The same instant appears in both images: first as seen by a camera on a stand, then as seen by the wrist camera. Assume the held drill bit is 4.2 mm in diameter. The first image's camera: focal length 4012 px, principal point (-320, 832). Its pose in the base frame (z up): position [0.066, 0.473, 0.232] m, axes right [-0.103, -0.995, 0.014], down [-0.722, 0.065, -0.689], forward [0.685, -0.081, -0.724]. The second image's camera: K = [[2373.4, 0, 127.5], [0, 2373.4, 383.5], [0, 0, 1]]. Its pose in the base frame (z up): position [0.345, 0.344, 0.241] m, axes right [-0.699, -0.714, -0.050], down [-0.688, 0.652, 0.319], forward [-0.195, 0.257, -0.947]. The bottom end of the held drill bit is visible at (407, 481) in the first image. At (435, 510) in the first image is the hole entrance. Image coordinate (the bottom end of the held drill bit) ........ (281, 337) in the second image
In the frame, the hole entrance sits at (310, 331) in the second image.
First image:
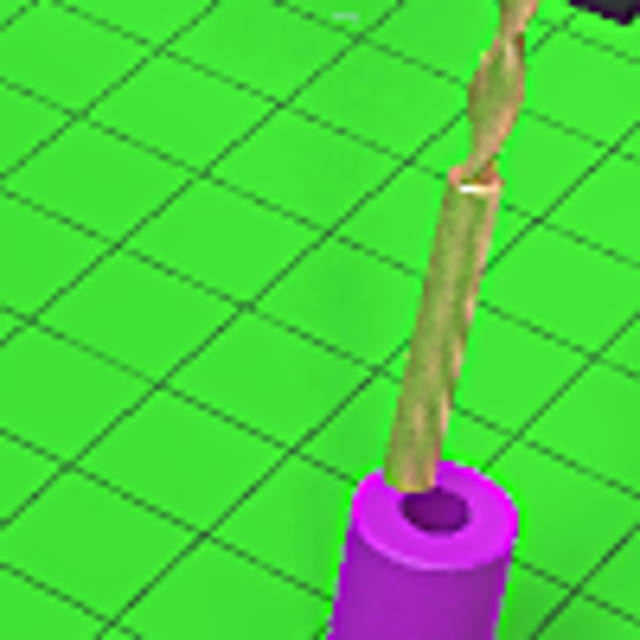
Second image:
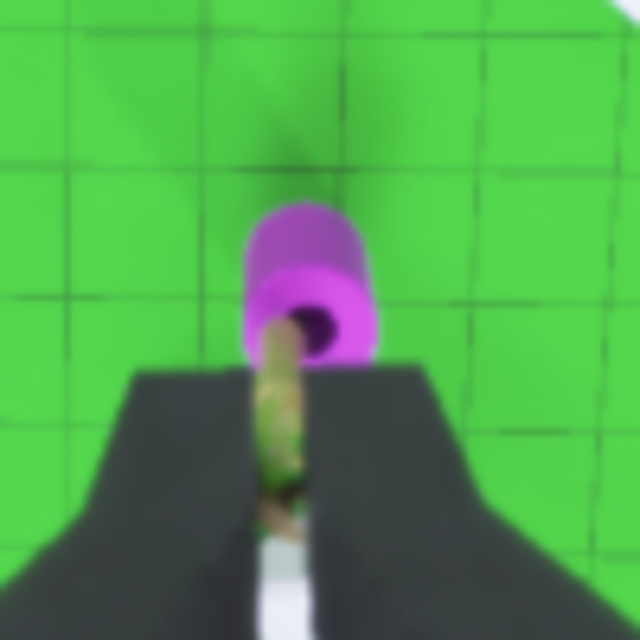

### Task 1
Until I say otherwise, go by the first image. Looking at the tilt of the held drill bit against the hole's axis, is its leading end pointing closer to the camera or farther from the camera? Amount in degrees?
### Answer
5° closer
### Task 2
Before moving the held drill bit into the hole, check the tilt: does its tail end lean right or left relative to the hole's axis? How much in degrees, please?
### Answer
1° right
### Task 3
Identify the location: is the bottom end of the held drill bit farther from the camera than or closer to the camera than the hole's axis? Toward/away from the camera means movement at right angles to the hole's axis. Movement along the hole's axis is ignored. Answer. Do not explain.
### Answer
Farther
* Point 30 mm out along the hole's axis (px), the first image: (498, 201)
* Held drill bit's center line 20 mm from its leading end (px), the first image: (456, 265)
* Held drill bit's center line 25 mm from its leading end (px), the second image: (280, 398)
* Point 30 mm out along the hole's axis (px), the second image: (318, 438)
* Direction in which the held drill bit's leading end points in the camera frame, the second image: [0.06, -0.23, 0.97]
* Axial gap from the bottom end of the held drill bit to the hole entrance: 1.6 mm
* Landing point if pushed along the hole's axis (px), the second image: (280, 332)
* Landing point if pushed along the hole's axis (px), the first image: (404, 496)
